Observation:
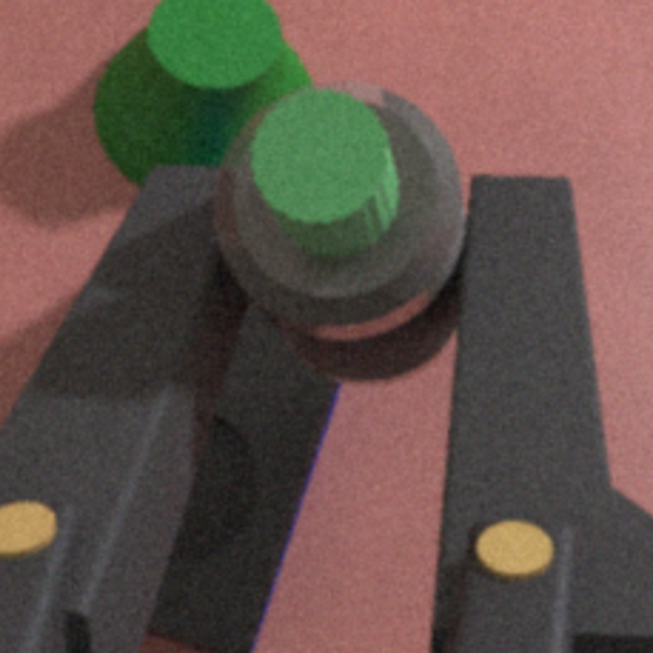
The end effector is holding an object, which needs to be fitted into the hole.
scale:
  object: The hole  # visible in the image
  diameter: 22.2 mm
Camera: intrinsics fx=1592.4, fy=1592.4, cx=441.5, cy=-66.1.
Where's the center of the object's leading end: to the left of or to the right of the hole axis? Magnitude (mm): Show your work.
Leading end at (373, 287), hole at (184, 484)
Gap along the axis ≈ 89.4 mm
Pushed straight in, it lands at (344, 395)
Its miss has a component of 156.1 px right
Scale that way ≈ 6.54 px/mm
Offset = 156.1 / 6.54 = 23.9 mm
Answer: 23.9 mm right
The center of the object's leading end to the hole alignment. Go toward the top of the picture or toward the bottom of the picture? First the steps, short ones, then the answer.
Leading end at (373, 287), hole at (184, 484)
Gap along the axis ≈ 89.4 mm
Pushed straight in, it lands at (344, 395)
Its miss has a component of 90.8 px toward the top of the picture
Scale that way ≈ 6.8 px/mm
Offset = 90.8 / 6.8 = 13.4 mm
Answer: down
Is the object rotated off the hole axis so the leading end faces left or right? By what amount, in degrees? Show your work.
Leading end at (373, 287)
50 mm back along its center line: (322, 161)
If it were straight, that would be at (406, 164)
The difference has a component of 84.0 px left
At about 13.19 px/mm, that's 84.0 / 13.19 = 6.4 mm
Its tail end leans asin(6.4 / 50) = 7° that way, so its leading end points right
Answer: 7° right
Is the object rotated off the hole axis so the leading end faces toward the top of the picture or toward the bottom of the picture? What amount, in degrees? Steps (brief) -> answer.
Leading end at (373, 287)
50 mm back along its center line: (322, 161)
If it were straight, that would be at (406, 164)
The difference has a component of 2.0 px toward the top of the picture
At about 12.87 px/mm, that's 2.0 / 12.87 = 0.2 mm
Its tail end leans asin(0.2 / 50) = 0° that way
Answer: 0°
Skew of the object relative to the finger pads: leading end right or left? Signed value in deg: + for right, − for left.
0
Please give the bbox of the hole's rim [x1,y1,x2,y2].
[110, 409, 258, 563]
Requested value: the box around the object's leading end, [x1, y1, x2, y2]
[294, 209, 452, 369]
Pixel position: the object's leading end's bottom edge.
(371, 369)
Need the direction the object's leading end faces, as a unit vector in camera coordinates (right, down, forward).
[0.04, 0.40, 0.92]
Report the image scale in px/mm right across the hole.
6.7
